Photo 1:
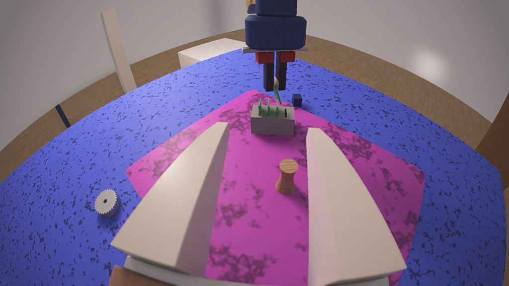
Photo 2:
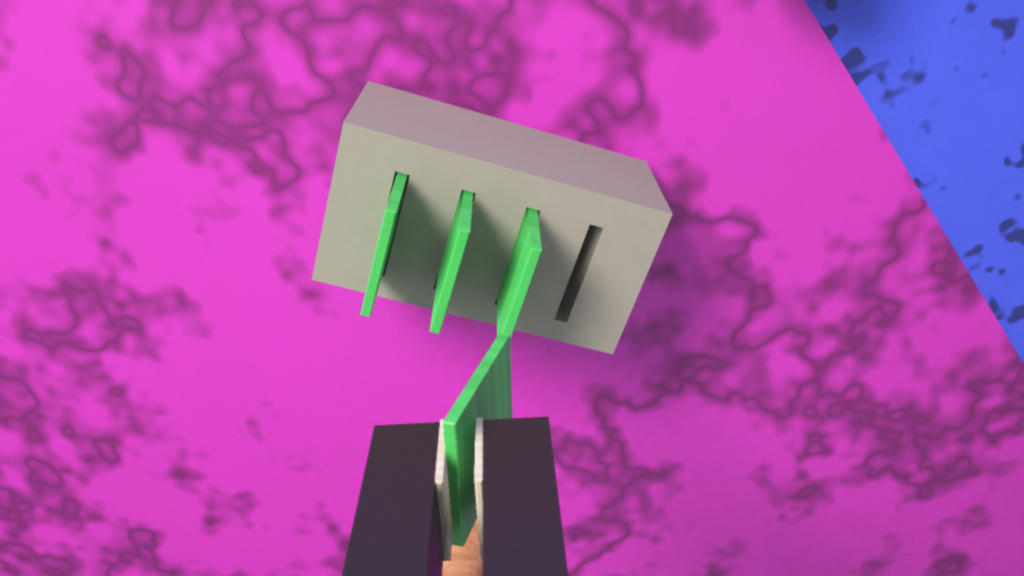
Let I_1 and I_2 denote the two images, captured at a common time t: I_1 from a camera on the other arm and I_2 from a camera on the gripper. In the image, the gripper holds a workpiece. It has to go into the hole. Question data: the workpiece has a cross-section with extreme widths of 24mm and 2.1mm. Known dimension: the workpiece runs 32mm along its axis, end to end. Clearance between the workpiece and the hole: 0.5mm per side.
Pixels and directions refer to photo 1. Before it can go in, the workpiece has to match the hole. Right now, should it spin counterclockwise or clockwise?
clockwise
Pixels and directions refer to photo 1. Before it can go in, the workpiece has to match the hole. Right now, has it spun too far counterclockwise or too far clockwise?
counterclockwise
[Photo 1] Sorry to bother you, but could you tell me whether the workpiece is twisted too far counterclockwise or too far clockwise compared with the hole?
Counterclockwise
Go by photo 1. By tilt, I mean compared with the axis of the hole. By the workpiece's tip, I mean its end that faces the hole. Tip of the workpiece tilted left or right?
Right
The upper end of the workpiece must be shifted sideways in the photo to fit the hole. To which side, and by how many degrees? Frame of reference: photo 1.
Right, 17°
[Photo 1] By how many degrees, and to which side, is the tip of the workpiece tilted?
17° to the right
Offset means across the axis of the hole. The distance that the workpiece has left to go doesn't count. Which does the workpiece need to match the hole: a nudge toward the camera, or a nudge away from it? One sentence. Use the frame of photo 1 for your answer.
It needs a nudge away from the camera.
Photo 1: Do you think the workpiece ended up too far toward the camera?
Yes
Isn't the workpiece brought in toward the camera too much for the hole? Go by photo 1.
Yes
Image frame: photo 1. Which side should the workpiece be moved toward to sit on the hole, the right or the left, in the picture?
right
